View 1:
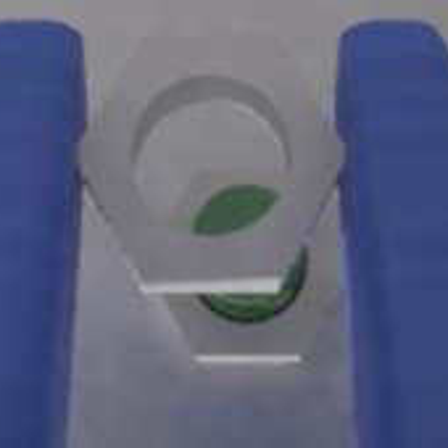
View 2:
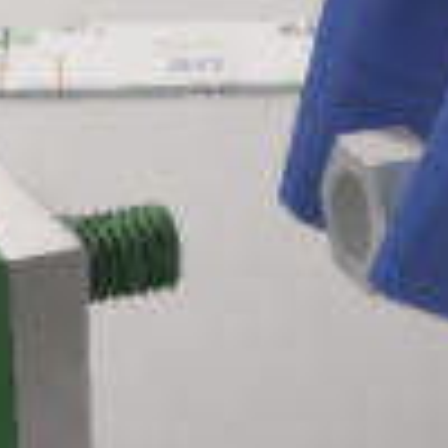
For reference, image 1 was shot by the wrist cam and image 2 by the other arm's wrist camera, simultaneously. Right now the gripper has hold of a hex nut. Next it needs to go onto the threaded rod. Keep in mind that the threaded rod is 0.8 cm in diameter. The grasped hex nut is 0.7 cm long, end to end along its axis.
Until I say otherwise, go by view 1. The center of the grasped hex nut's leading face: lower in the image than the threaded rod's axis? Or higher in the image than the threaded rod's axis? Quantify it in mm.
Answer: 1.4 mm higher
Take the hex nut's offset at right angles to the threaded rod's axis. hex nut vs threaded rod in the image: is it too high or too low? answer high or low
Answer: high
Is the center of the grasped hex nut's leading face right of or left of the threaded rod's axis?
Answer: Left
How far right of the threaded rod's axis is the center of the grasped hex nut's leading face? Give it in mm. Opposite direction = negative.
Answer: -1.7
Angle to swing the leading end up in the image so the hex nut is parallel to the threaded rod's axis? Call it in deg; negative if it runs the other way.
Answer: 1
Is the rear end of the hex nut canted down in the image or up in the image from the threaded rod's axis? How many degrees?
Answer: 1° up
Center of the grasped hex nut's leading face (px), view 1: (210, 176)
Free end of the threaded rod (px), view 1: (245, 243)
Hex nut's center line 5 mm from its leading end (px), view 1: (210, 160)
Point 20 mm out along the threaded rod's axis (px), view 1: (240, 198)
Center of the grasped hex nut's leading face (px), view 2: (350, 216)
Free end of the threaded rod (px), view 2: (165, 245)
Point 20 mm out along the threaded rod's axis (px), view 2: (369, 206)
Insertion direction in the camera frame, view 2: [-0.91, 0.20, -0.36]
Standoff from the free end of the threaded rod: 19.0 mm
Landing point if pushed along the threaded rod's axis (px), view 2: (158, 252)
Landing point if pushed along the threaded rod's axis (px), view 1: (219, 221)
